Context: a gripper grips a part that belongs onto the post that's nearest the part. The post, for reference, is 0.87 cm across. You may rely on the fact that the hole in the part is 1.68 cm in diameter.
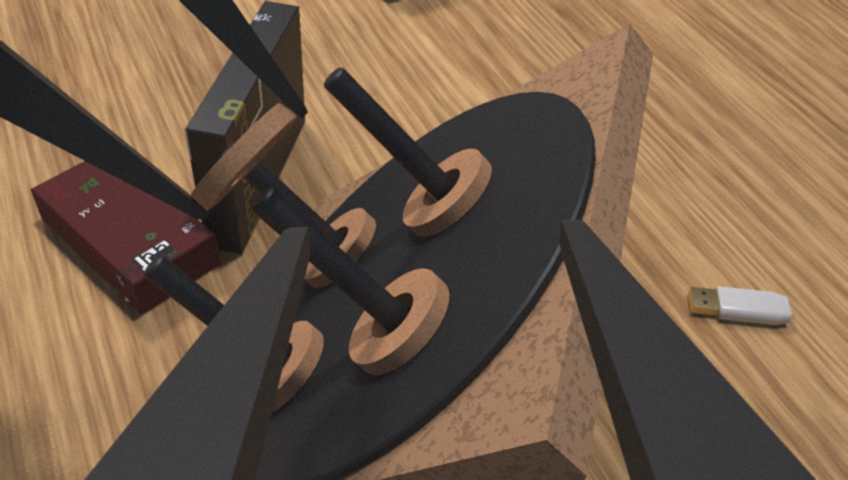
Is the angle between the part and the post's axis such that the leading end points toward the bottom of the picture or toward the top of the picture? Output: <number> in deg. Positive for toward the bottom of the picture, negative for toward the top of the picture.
+1
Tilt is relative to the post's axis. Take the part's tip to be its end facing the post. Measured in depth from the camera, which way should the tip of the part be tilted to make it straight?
Away from the camera
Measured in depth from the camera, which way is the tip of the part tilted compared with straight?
Toward the camera
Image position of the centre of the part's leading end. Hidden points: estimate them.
(253, 163)
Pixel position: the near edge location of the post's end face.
(262, 199)
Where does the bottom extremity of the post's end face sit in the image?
(251, 206)
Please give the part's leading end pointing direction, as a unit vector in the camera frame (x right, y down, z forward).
[0.71, 0.69, 0.15]
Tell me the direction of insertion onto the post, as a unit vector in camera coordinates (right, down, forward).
[0.66, 0.64, 0.40]
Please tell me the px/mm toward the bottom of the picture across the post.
3.7
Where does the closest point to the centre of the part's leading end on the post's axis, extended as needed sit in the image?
(239, 178)
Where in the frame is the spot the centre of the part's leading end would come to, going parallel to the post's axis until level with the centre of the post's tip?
(274, 182)
